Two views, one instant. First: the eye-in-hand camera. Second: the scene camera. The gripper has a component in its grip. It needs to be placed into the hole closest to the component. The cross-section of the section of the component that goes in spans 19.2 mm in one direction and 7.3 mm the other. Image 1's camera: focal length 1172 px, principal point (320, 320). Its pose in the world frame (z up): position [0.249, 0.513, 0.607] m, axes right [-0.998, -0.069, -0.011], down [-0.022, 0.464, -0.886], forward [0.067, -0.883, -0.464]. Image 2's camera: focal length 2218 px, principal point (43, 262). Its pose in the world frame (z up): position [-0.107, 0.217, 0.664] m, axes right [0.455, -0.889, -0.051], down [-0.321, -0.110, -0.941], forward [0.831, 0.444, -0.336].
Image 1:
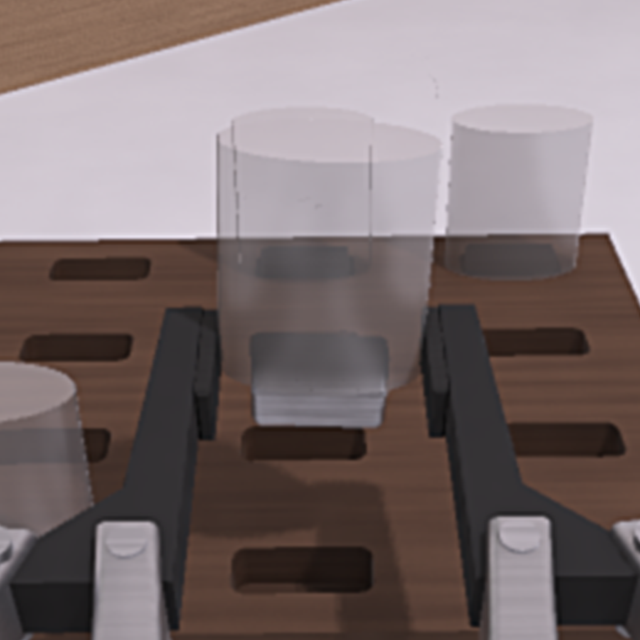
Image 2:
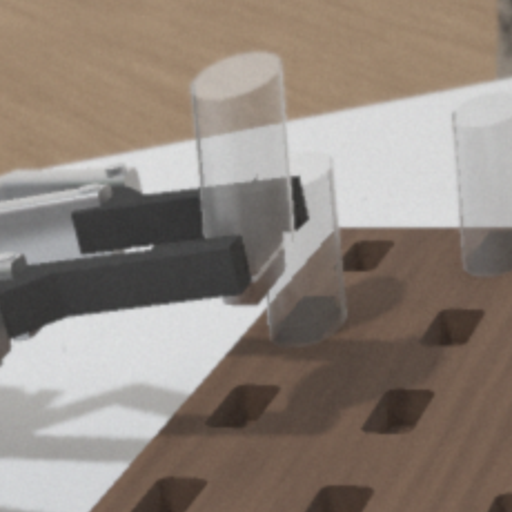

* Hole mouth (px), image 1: (302, 569)
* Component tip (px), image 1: (317, 411)
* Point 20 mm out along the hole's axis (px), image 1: (299, 468)
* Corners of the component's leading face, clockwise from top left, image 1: (256, 396), (379, 400), (381, 427), (254, 424)
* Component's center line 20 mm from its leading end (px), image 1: (323, 291)
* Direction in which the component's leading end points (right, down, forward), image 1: [-0.04, 0.86, 0.50]
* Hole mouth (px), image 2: (243, 405)
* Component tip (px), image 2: (254, 287)
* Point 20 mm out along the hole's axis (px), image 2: (232, 310)
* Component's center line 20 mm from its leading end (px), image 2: (246, 188)
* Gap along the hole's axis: 25.7 mm
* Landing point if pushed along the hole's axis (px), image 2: (267, 412)
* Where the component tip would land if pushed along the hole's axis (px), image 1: (319, 542)

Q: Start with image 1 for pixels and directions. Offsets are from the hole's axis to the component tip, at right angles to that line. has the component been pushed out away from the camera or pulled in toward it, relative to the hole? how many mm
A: pushed out away from the camera, 5.8 mm

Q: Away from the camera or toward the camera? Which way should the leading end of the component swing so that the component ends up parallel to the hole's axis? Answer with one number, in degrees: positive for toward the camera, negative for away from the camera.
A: -2

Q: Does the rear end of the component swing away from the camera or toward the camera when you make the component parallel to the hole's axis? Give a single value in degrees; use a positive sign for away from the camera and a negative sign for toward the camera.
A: -2

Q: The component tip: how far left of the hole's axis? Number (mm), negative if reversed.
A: -2.8

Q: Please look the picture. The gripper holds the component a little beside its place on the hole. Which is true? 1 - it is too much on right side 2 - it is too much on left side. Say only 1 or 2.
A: 1

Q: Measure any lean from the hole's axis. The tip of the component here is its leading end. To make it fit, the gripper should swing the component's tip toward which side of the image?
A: Right

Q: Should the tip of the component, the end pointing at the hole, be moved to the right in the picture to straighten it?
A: Yes
